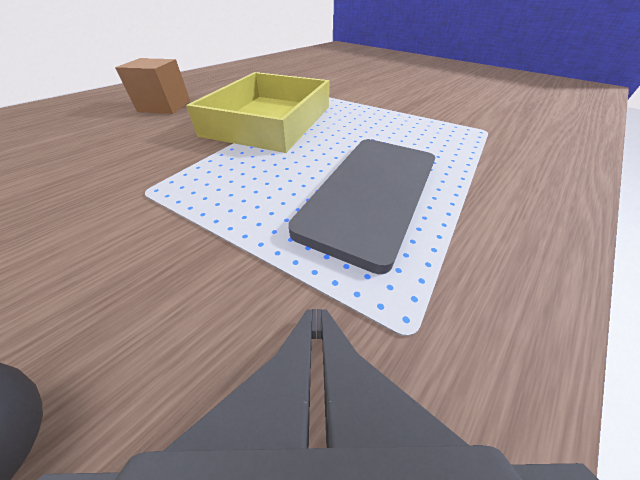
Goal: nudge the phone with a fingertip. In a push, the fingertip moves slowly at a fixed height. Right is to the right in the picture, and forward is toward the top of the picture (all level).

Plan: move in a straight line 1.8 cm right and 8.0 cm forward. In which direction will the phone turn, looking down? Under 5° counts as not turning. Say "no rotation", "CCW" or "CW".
CW

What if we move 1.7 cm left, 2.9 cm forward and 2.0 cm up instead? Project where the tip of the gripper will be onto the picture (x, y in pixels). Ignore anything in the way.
(285, 245)
